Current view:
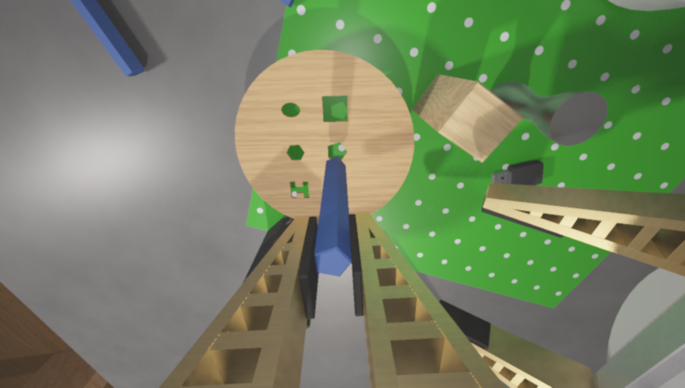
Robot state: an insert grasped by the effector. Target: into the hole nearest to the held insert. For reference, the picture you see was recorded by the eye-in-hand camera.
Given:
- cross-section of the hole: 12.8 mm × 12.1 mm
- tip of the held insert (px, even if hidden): [335, 165]
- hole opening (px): [336, 152]
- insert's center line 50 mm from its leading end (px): [333, 210]
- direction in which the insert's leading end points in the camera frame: [-0.01, -0.45, 0.89]
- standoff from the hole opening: 14.9 mm
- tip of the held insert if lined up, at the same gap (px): [335, 160]
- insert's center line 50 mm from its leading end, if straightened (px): [329, 210]
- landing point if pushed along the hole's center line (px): [336, 156]
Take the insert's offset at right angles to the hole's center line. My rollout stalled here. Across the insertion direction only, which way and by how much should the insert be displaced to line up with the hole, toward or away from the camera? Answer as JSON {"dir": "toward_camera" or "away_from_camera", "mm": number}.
{"dir": "toward_camera", "mm": 3.1}
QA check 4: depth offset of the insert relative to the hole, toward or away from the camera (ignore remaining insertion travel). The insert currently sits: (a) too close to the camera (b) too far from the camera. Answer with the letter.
b
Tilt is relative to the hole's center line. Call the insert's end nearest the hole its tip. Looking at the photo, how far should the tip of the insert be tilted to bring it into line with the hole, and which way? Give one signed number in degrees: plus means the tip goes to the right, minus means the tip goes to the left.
2°
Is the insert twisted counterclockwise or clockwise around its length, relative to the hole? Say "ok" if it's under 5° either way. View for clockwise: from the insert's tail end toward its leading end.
ok
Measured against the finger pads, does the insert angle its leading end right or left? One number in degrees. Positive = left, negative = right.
0
